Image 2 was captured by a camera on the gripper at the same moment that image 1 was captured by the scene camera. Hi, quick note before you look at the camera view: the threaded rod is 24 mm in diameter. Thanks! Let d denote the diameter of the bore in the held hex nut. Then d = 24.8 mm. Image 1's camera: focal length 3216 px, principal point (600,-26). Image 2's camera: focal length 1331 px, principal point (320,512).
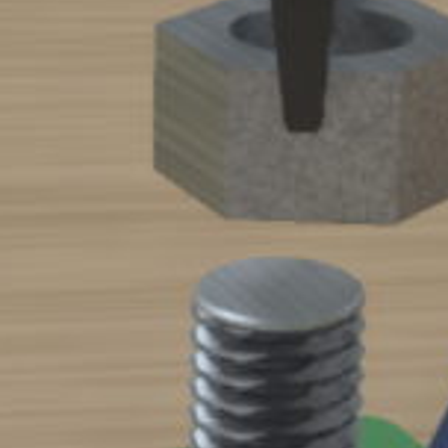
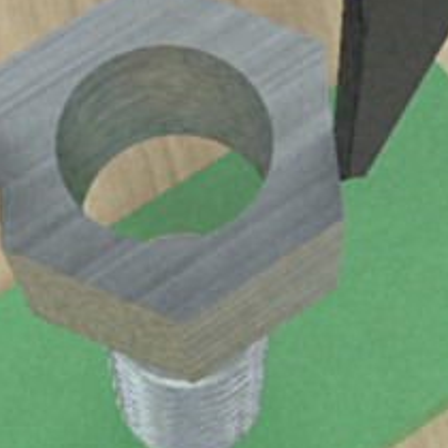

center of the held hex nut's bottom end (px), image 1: (318,176)
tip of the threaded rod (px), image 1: (278,287)
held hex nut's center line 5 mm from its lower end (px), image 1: (319,141)
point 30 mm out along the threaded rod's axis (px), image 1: (283,78)
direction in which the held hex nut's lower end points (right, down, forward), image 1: [-0.05, 0.97, 0.25]
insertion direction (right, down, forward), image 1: [-0.05, 0.95, 0.30]
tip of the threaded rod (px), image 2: (184,307)
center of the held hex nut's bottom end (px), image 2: (178,222)
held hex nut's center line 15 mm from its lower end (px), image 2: (168,165)
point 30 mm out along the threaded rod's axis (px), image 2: (179,208)
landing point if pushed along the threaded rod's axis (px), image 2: (180,274)
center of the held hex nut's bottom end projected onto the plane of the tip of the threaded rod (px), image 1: (315,288)
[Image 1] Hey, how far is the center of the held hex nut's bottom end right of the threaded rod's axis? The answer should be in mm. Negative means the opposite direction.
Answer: 5.0
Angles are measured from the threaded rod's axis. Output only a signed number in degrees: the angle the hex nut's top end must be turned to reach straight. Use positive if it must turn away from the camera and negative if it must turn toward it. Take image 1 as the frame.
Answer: -3.0
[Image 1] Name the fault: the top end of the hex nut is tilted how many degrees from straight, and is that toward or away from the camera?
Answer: 3.0 degrees away from the camera
